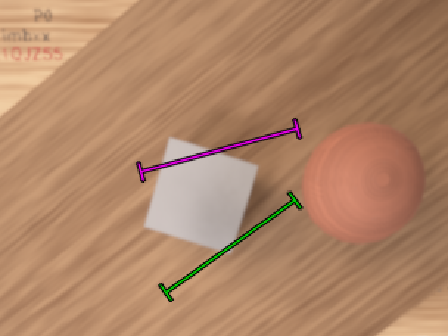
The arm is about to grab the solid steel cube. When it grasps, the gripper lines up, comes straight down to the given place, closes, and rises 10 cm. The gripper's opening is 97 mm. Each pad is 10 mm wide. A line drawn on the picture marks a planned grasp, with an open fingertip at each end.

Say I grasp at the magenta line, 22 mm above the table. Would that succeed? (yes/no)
no
